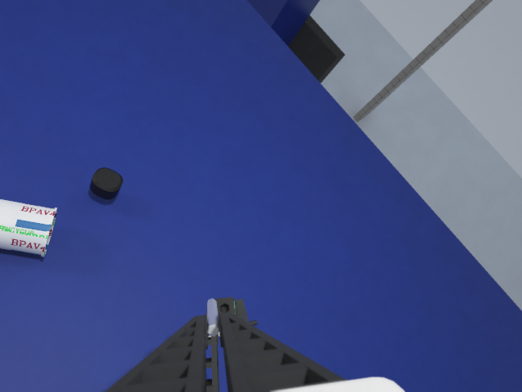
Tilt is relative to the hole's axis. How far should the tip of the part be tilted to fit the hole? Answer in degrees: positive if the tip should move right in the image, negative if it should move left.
+7°
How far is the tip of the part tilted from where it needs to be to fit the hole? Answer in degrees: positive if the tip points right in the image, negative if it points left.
-7°
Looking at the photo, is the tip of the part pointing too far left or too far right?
It's pointing too far left.
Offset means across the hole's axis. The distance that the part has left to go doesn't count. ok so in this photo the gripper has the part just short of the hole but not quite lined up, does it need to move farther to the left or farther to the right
farther to the right
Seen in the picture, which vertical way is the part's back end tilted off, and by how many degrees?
Down, 22°
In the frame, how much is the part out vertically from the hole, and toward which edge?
1.1 mm, toward the bottom edge
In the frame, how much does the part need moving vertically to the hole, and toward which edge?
1.1 mm, toward the top edge
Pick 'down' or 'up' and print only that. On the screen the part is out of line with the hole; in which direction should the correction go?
up
